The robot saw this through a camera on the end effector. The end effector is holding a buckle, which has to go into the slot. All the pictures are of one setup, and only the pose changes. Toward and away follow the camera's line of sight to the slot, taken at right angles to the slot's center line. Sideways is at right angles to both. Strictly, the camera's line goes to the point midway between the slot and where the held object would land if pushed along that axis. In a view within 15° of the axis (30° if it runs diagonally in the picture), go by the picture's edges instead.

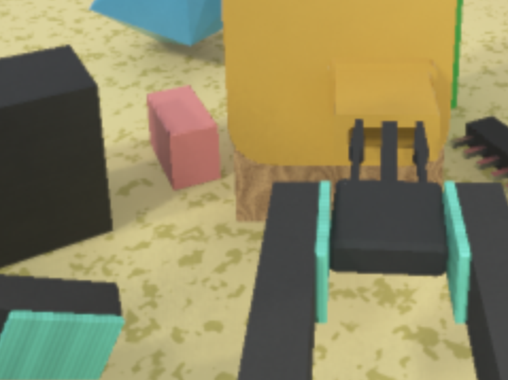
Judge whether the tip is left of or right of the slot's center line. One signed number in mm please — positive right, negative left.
1
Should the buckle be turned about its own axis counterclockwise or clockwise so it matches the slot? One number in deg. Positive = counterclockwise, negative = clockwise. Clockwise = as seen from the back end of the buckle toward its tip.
0
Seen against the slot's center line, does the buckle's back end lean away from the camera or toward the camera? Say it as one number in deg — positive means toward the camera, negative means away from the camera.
-3
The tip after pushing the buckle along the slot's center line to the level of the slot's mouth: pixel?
(388, 117)

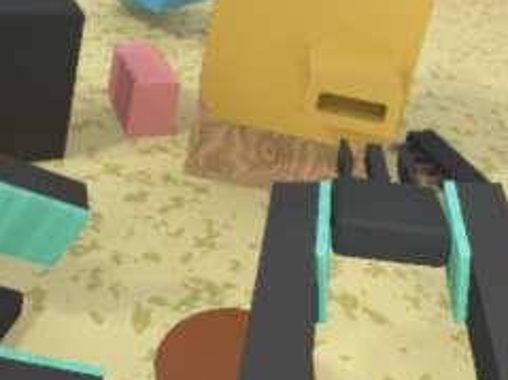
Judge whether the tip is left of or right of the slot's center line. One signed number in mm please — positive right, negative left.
4
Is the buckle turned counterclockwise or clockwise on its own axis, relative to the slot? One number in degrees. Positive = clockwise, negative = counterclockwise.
-4
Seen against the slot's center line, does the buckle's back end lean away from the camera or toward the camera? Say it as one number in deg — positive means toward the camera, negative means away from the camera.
6
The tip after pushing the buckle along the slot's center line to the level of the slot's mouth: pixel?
(368, 110)

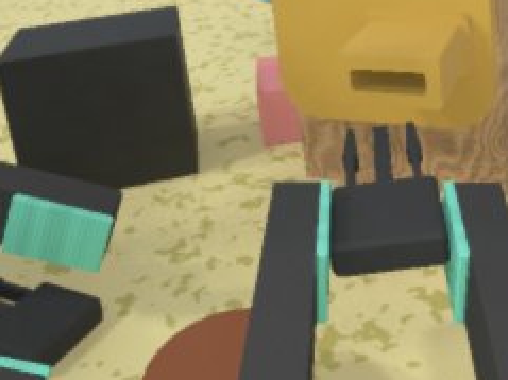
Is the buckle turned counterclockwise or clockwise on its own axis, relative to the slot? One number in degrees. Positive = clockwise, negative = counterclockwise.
-2
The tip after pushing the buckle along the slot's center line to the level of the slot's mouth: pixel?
(387, 123)

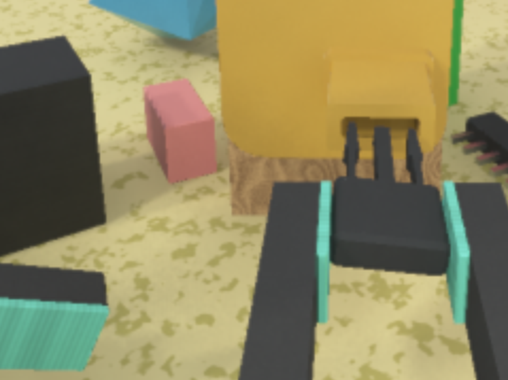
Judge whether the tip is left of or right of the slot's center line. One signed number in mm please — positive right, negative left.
0
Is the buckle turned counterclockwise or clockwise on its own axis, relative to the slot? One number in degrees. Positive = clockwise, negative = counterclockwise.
7
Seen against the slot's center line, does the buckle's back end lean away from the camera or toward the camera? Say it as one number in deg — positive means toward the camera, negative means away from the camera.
0
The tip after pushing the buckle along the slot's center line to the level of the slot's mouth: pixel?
(380, 128)

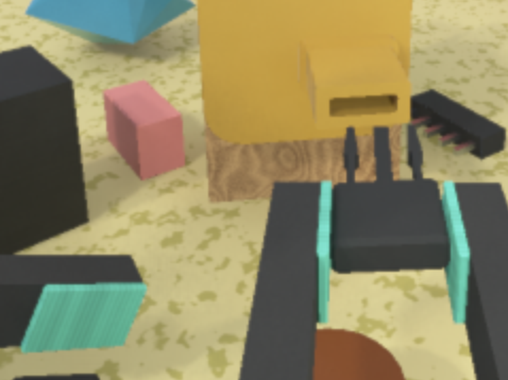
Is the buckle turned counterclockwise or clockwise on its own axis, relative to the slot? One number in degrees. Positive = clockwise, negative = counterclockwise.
-3
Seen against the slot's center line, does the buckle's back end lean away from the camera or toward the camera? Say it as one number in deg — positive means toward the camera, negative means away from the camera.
3
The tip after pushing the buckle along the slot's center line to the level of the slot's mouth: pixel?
(363, 87)
